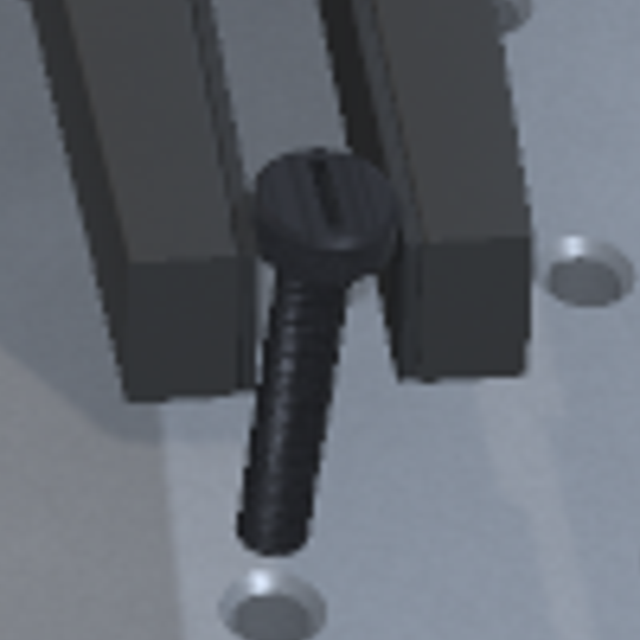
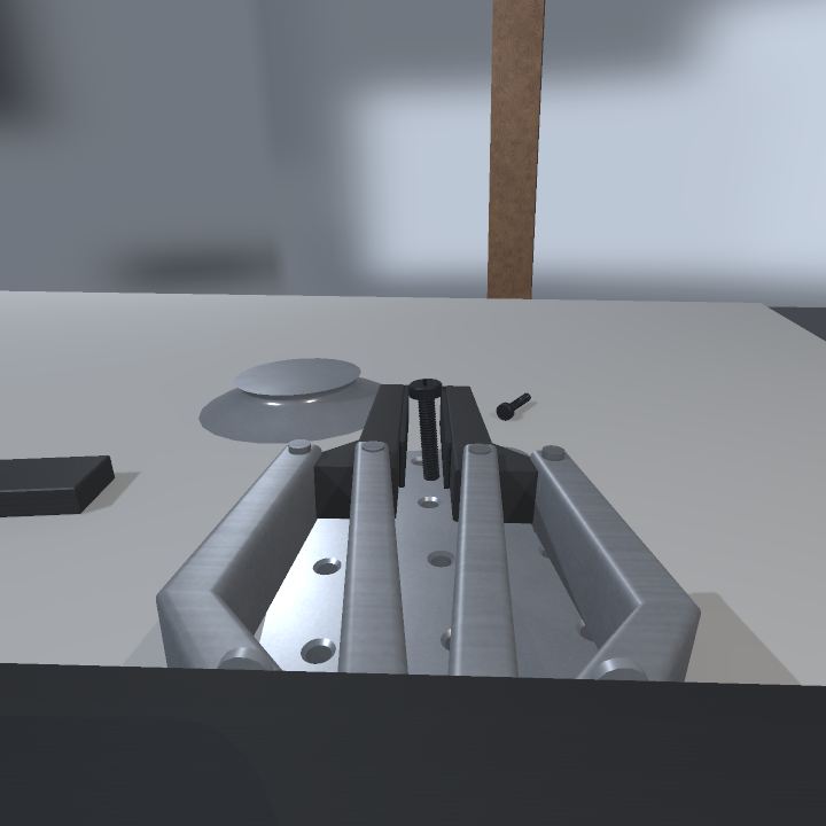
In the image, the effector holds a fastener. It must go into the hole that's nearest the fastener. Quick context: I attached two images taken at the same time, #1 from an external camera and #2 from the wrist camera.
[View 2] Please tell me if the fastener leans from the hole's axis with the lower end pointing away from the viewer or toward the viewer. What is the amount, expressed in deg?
0°

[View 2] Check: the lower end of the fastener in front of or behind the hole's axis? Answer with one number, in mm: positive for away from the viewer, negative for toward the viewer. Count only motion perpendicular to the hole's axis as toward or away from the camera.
1.0

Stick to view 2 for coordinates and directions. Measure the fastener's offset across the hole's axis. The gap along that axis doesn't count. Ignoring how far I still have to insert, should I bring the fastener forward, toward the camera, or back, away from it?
I should bring it forward.
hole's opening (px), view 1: (273, 610)
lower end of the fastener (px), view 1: (271, 533)
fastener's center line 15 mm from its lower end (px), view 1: (299, 363)
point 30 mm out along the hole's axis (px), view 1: (306, 269)
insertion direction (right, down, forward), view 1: [-0.07, 0.83, 0.55]
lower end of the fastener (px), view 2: (431, 477)
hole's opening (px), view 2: (429, 502)
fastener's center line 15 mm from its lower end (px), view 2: (428, 431)
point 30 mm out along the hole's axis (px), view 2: (427, 409)
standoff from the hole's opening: 7.9 mm
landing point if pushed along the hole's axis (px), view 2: (432, 500)
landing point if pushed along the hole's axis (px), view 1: (263, 621)
